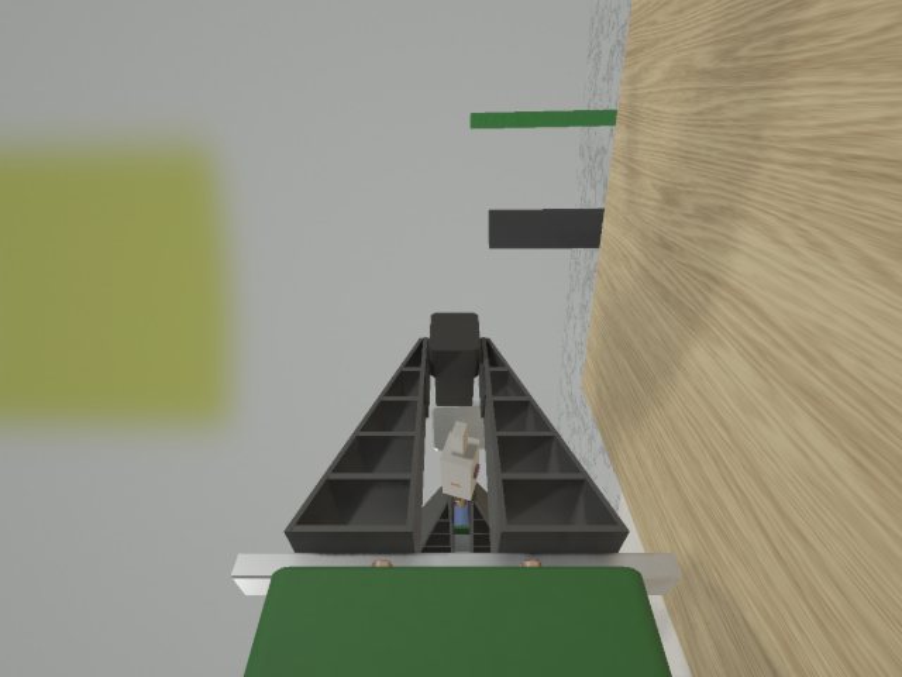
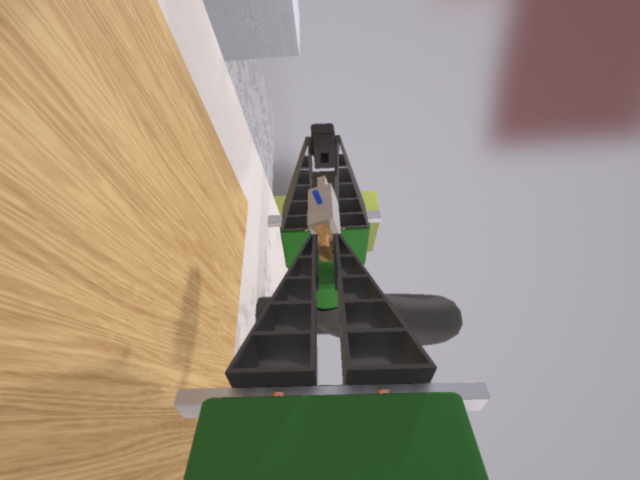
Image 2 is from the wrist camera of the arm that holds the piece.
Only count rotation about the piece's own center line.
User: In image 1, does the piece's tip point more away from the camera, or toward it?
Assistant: toward
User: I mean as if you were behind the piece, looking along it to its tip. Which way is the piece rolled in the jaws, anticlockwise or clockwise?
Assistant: anticlockwise
